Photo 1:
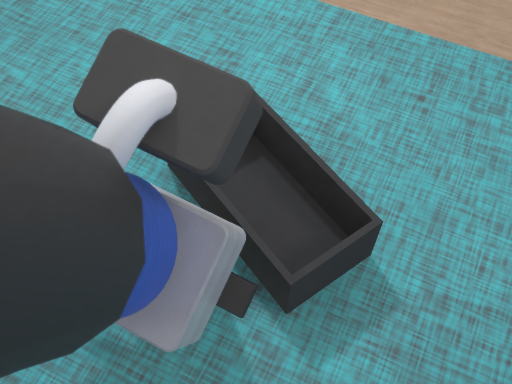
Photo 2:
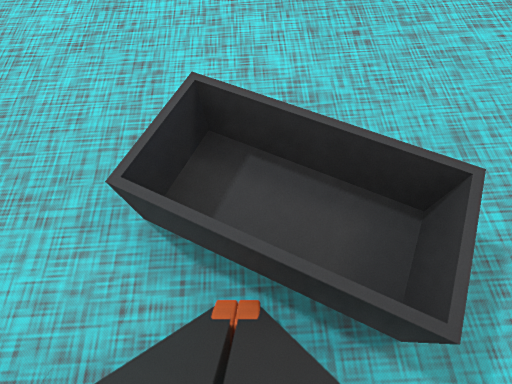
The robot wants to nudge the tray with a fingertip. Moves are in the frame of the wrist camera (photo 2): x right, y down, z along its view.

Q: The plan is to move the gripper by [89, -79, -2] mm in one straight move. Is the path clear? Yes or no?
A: No

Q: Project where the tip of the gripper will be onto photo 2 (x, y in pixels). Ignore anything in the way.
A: [470, 120]

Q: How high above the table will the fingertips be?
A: 42 mm
